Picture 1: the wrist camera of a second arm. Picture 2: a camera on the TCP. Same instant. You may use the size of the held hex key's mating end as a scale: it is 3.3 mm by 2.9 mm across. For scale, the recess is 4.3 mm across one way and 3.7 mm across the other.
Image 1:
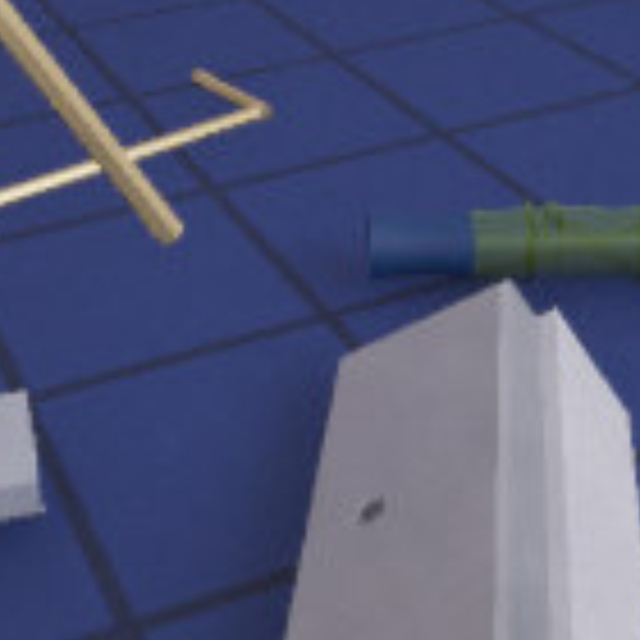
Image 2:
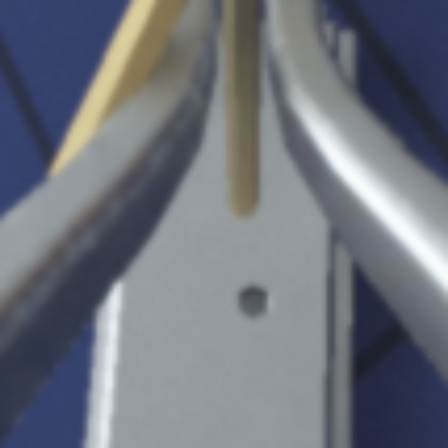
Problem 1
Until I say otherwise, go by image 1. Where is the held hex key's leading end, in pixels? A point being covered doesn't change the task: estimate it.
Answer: [172, 237]

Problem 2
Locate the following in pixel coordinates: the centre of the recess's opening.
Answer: [369, 510]

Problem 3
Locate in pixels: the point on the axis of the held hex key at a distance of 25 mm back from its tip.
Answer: [30, 56]

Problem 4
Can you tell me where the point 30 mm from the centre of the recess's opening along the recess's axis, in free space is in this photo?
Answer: [225, 328]

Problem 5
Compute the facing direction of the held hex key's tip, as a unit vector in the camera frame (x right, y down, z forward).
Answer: [0.58, 0.75, 0.33]

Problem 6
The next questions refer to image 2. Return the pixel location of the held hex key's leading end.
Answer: [243, 205]

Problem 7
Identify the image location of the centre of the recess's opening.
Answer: [254, 300]

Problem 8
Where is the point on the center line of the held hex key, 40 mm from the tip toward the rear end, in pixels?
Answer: [242, 55]

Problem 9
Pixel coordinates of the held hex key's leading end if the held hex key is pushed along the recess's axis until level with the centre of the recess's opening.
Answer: [244, 310]

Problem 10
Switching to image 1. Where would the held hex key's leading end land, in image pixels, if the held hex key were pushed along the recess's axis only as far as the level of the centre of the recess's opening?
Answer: [379, 499]

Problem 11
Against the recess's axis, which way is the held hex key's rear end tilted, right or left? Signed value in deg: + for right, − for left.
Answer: 0

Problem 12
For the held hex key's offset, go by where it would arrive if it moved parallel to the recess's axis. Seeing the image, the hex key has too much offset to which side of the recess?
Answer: The right

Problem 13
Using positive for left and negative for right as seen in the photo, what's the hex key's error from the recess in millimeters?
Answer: -1.7 mm

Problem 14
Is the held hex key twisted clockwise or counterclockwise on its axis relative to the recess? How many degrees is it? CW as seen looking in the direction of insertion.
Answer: Unclear from this view: somewhere between 36° clockwise and 3° counterclockwise. I'd look again from closer, or from another side.
